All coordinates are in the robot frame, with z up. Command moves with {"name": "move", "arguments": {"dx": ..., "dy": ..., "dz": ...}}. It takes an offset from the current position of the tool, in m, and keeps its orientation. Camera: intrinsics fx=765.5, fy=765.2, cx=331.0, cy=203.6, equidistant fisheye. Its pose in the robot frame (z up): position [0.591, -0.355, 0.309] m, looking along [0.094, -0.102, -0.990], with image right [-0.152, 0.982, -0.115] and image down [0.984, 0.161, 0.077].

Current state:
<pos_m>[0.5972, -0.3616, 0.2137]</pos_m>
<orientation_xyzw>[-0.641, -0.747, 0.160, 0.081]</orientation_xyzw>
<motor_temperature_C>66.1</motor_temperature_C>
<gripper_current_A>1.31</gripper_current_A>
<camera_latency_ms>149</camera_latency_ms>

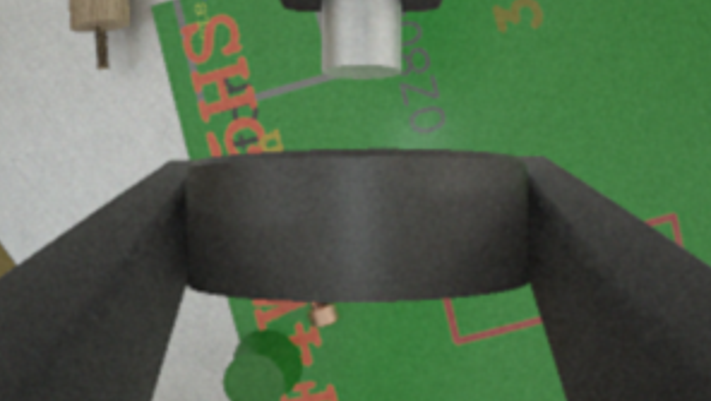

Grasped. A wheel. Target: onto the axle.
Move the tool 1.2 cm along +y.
{"name": "move", "arguments": {"dx": 0.0000, "dy": 0.0120, "dz": 0.0000}}
